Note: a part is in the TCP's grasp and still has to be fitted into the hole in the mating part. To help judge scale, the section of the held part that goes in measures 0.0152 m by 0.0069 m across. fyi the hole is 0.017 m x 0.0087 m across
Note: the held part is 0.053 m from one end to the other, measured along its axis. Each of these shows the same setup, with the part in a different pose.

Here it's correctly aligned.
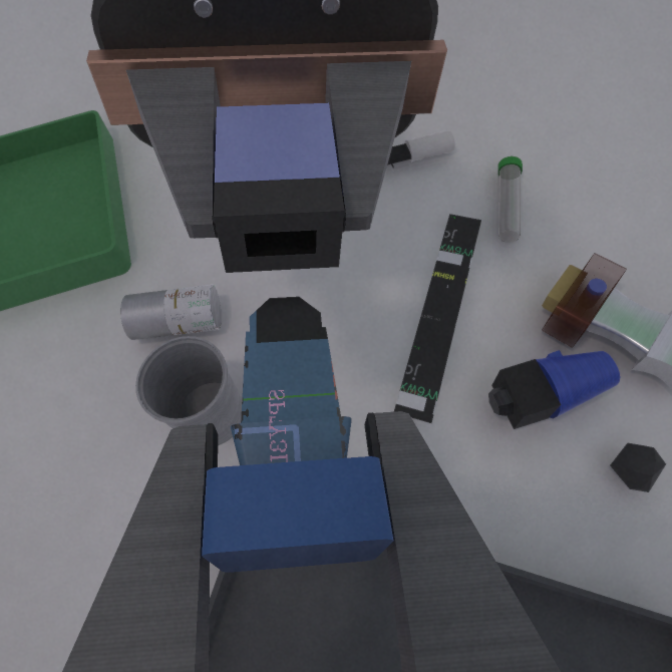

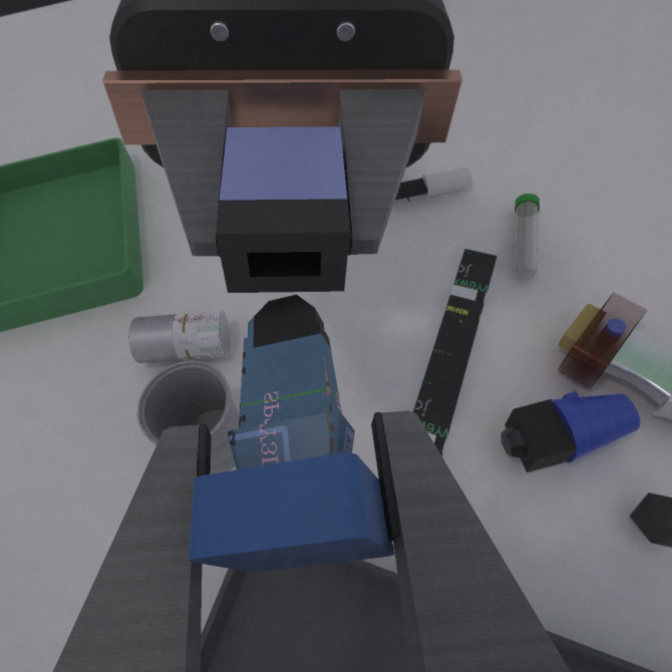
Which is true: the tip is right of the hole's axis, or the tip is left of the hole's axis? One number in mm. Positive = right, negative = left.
+0.1

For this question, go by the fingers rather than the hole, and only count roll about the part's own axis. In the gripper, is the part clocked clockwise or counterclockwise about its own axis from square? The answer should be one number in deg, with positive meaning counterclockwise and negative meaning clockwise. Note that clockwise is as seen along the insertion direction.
+18.1

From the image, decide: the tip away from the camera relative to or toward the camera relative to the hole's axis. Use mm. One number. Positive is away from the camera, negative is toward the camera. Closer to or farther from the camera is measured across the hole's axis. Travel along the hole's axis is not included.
+0.8

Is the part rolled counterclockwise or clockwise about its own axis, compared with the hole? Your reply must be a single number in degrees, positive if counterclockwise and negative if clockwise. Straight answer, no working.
+18.1
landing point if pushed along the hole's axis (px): [284, 266]
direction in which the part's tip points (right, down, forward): [-0.08, -0.86, 0.51]

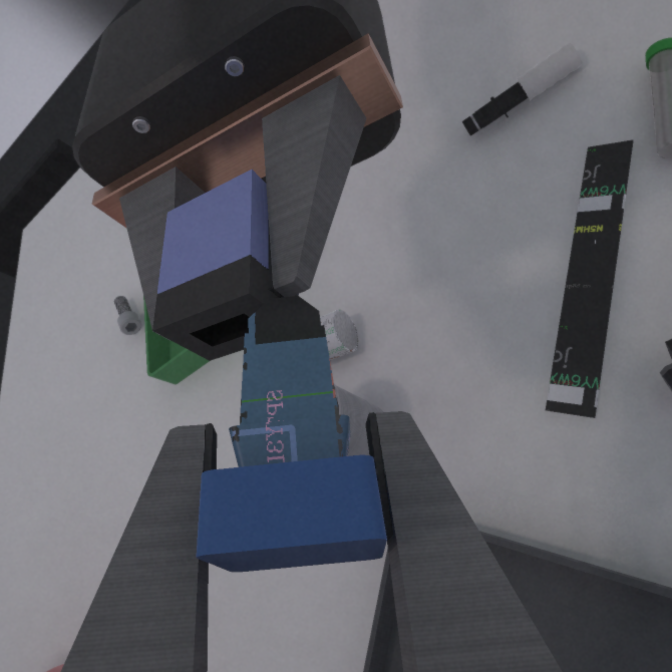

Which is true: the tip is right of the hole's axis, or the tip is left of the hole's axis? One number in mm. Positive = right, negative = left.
+13.3

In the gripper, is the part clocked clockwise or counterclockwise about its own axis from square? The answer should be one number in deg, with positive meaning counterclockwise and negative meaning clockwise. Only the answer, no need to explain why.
+5.8

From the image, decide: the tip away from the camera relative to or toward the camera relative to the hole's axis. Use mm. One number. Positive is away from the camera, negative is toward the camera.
-14.8

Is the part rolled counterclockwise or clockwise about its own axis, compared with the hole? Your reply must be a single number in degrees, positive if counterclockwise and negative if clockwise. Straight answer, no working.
-26.0
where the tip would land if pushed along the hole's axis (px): [284, 299]
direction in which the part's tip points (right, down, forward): [-0.08, -0.86, 0.51]

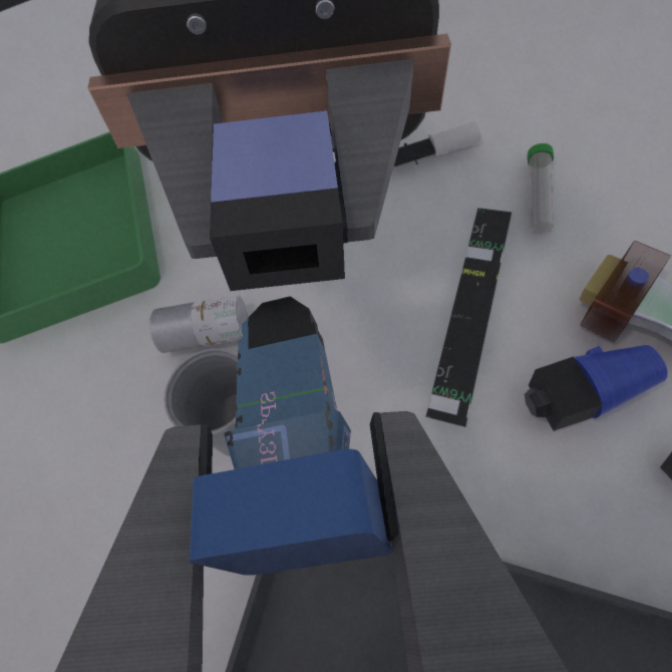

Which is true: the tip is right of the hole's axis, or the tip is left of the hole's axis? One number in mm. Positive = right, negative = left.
-1.4

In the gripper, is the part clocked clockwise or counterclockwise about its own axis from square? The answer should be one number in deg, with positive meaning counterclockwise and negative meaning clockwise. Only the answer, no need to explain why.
+15.4

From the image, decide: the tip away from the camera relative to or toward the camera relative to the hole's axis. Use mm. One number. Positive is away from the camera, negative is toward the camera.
+0.8

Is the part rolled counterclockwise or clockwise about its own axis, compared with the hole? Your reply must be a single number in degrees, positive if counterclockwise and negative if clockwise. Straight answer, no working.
+9.9
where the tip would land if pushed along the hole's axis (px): [276, 262]
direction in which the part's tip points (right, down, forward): [-0.11, -0.84, 0.53]

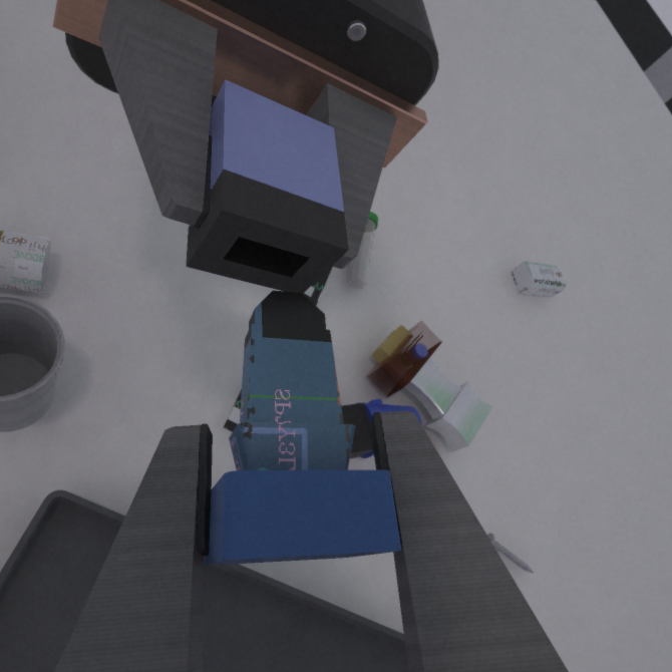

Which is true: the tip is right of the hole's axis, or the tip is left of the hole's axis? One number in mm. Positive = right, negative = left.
+3.8

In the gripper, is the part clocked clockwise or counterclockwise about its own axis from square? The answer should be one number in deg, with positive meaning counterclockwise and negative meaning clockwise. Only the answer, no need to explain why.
-15.8

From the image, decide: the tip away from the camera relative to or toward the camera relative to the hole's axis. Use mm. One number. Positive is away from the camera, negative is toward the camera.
+4.3

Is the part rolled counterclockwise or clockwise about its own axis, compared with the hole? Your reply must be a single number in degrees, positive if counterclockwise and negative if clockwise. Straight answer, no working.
+14.0
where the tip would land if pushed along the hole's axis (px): [284, 268]
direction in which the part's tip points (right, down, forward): [-0.06, -0.90, 0.44]

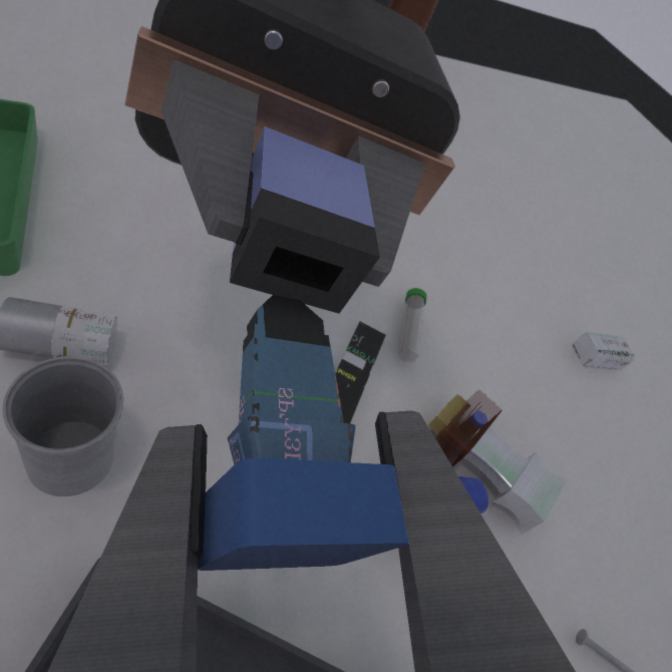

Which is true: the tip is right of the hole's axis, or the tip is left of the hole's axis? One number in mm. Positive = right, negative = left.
-4.5

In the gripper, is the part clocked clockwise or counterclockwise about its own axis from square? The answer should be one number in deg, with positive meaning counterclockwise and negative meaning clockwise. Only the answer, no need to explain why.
-23.4

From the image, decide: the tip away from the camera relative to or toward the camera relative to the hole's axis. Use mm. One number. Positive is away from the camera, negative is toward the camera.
+1.4

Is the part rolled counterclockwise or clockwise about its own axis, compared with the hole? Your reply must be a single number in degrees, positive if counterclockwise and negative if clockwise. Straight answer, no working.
+0.5
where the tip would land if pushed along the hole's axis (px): [284, 274]
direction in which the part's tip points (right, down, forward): [-0.08, -0.86, 0.51]

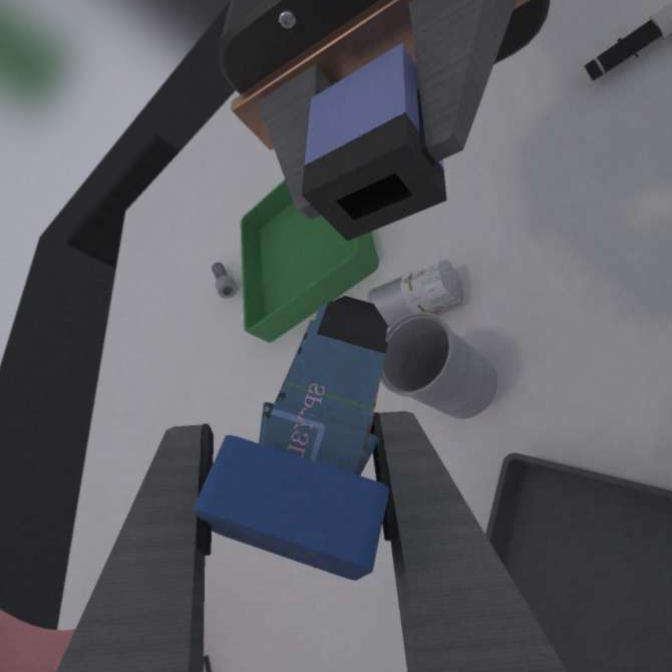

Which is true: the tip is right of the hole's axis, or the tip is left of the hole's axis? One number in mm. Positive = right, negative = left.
-3.3

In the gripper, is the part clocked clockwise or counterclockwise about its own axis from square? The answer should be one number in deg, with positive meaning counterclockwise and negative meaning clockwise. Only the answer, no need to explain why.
-1.2

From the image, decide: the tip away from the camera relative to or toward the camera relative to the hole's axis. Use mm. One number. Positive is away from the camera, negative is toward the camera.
+2.3

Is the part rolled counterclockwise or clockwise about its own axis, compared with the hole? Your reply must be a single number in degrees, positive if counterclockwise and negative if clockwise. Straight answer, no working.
-38.8
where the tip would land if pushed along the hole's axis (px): [360, 204]
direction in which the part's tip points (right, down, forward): [0.29, -0.83, 0.48]

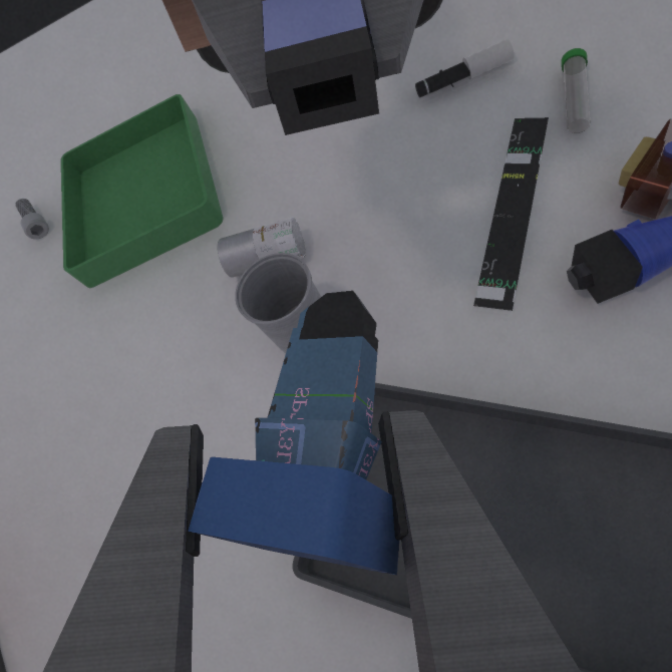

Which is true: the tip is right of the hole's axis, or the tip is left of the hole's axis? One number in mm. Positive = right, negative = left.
-2.3

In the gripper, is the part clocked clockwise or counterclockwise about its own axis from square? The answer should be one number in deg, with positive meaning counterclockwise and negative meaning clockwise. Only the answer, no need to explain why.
+29.7

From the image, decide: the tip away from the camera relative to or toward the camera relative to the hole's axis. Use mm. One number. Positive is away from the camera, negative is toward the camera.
+1.2

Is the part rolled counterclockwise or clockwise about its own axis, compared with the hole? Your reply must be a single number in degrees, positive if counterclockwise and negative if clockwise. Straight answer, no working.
+16.0
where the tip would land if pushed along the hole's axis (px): [317, 100]
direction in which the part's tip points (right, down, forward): [0.18, -0.88, 0.43]
